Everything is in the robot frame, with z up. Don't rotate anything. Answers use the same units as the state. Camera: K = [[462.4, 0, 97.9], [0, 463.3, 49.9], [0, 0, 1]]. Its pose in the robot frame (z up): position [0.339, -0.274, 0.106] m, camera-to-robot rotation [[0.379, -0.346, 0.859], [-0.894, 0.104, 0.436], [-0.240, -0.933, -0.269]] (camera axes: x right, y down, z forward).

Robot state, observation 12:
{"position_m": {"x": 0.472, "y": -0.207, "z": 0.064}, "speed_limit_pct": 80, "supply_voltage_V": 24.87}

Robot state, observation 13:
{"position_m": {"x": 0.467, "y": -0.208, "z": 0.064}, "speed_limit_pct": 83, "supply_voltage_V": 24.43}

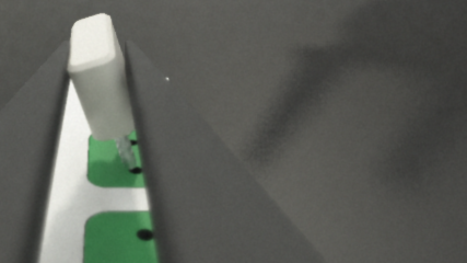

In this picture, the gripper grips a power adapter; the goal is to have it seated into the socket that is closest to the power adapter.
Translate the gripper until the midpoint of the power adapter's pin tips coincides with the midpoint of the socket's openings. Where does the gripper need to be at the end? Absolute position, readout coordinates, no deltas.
{"x": 0.467, "y": -0.209, "z": 0.061}
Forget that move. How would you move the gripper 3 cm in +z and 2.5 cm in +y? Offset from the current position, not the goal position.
{"x": 0.000, "y": 0.025, "z": 0.030}
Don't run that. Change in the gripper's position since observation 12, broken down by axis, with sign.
{"x": -0.005, "y": -0.001, "z": 0.000}
